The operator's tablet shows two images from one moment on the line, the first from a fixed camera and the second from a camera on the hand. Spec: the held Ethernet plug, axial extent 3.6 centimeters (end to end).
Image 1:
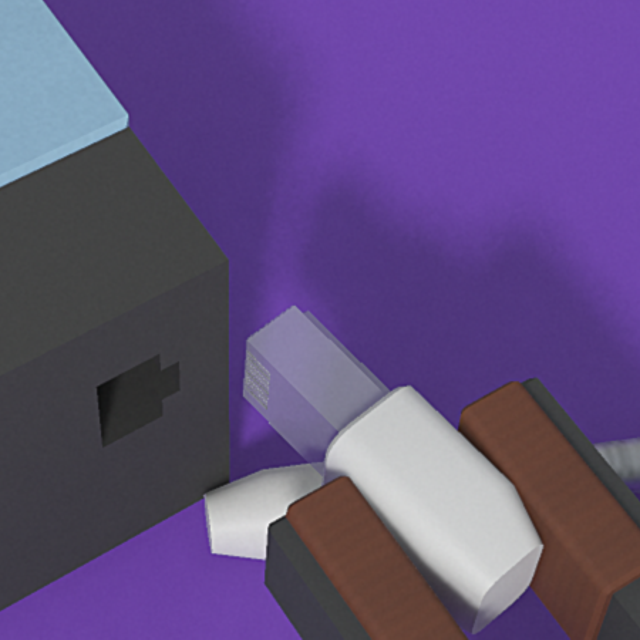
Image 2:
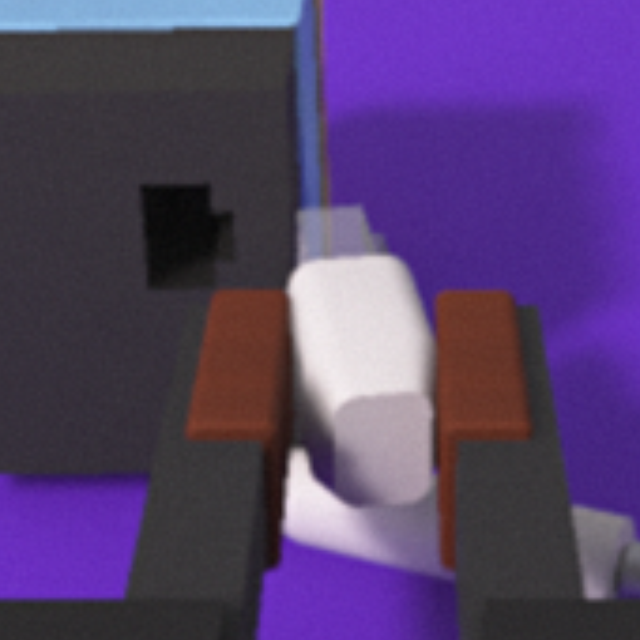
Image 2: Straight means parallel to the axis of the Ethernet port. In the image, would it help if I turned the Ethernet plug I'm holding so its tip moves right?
Yes

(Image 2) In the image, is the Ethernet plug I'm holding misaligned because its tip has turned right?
No

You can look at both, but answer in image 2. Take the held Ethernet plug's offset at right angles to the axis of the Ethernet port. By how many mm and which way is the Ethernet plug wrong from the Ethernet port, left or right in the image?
16.1 mm right

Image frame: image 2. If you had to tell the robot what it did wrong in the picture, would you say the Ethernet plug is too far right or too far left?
I'd say it's too far right.

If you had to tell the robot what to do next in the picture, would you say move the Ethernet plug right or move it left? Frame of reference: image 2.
I'd say move it left.
